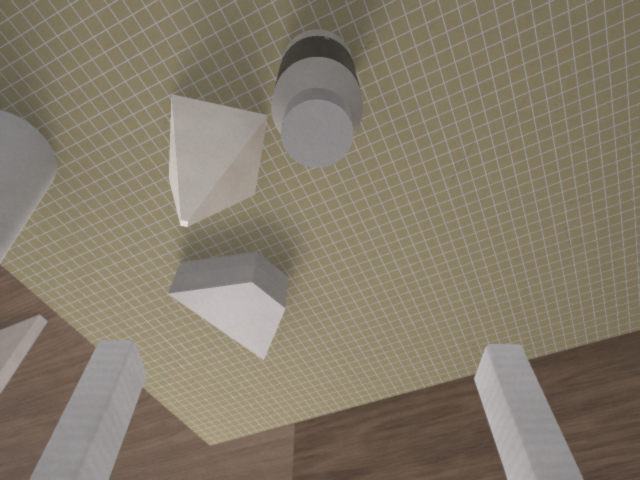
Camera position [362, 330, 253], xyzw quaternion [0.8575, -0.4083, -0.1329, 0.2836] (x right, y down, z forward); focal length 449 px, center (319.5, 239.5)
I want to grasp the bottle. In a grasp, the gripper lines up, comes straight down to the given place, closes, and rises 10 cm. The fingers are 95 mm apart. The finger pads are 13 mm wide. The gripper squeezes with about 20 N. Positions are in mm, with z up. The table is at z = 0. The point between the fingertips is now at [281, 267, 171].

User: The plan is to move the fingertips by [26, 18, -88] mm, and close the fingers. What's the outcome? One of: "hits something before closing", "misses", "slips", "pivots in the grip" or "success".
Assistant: success

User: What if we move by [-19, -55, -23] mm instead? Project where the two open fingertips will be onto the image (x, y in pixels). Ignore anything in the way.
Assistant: [269, 391] and [513, 394]

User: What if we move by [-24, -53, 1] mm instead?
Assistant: [250, 457] and [522, 459]

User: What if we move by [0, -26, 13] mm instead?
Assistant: [213, 433] and [551, 436]

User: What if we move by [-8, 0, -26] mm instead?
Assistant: [155, 309] and [437, 312]

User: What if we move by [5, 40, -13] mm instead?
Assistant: [27, 249] and [384, 254]

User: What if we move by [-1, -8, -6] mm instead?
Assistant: [171, 353] and [487, 356]

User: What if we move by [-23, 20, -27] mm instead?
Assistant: [80, 305] and [363, 308]
